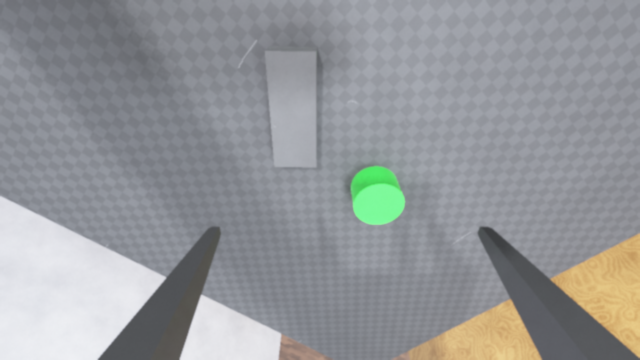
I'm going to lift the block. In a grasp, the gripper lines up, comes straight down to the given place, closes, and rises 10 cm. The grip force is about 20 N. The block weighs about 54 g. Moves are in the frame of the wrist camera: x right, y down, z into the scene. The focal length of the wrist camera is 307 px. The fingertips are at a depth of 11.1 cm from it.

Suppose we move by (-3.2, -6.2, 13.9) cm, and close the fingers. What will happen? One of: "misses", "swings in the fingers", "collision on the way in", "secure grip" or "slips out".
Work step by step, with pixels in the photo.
Open fingertips: (236, 126) and (350, 126)
Their height above the table: 0.5 cm
Way in: clear.
The fingers overlap it by 1.4 cm from their tips.
Width at the pads: 3.4 cm
Once gripped, the pads press on it head-on.
Weight: about 54 g
Center of mass: (294, 110), 1.5 cm horizontally from the middle of where it's gripped
The pads can hold that.
Answer: secure grip

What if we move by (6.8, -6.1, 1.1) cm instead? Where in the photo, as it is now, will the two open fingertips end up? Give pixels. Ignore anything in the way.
(399, 71) and (634, 70)
